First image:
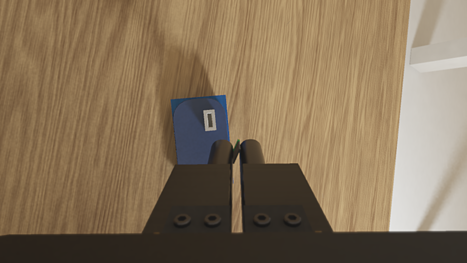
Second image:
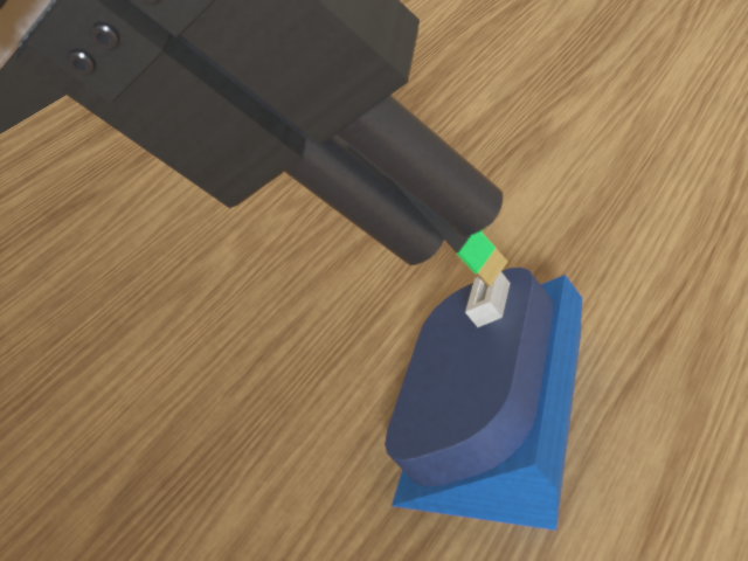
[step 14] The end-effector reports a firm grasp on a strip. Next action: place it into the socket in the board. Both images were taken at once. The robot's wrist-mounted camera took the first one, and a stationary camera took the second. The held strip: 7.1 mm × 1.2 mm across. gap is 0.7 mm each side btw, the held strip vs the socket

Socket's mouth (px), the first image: [209, 120]
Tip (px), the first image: [236, 144]
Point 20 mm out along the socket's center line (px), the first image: [209, 121]
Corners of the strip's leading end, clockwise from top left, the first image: [237, 138], [239, 139], [234, 150], [233, 149]
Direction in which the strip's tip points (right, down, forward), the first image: [0.01, -0.08, 1.00]
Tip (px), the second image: [497, 274]
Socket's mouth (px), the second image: [482, 289]
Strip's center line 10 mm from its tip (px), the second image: [466, 240]
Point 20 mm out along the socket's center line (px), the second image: [431, 226]
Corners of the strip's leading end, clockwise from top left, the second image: [504, 261], [508, 261], [490, 286], [486, 286]
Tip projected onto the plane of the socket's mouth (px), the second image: [525, 309]
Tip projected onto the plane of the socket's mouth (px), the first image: [234, 142]

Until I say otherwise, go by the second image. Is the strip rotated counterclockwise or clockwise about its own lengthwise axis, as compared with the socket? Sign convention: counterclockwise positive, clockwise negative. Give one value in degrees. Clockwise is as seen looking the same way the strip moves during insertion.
-28

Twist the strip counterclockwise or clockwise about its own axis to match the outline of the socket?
Counterclockwise

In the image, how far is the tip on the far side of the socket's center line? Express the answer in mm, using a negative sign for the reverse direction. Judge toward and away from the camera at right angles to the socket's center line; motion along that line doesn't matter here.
-20

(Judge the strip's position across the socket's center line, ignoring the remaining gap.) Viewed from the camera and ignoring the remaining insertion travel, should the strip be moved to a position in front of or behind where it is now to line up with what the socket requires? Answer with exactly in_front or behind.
behind

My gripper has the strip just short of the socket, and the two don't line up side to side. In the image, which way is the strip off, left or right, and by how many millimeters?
Right, 5 mm

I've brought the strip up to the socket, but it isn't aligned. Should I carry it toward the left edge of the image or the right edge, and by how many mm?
The left edge, 5 mm

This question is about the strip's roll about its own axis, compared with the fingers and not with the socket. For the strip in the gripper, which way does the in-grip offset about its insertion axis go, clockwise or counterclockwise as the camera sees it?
clockwise

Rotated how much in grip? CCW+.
-24°

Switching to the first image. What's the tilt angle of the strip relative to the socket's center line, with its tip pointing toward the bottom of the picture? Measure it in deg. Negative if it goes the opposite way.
0

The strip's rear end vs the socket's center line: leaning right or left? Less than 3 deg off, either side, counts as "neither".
Left
